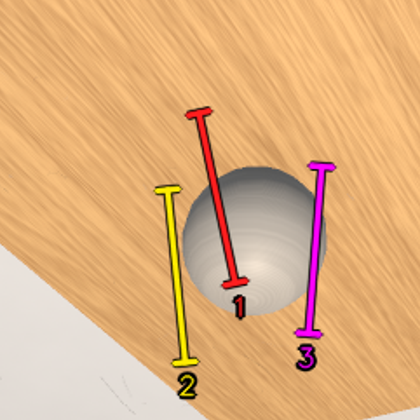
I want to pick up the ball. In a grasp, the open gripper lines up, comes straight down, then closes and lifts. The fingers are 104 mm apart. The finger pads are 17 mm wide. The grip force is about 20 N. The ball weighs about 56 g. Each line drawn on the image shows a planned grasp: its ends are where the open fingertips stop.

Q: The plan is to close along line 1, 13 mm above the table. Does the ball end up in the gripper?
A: Yes
